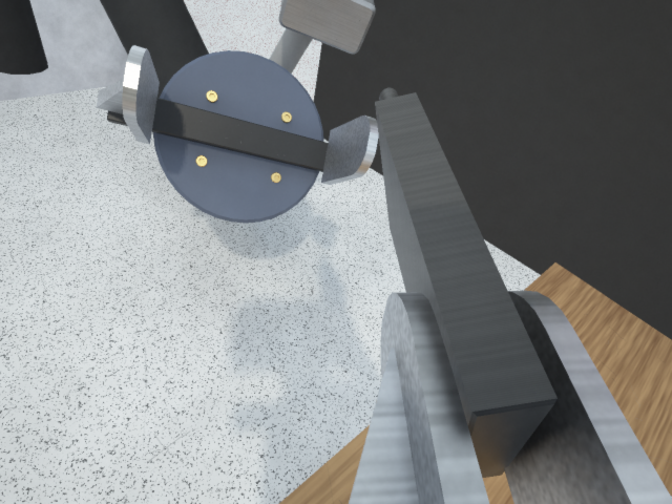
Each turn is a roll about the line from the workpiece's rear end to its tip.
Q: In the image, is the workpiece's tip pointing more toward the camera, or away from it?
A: Away

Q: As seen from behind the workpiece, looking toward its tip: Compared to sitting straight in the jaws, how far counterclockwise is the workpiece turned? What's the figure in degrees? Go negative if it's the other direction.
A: 13.8

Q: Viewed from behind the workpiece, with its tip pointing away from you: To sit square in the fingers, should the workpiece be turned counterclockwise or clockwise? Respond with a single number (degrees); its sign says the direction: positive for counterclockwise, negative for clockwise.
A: -13.8
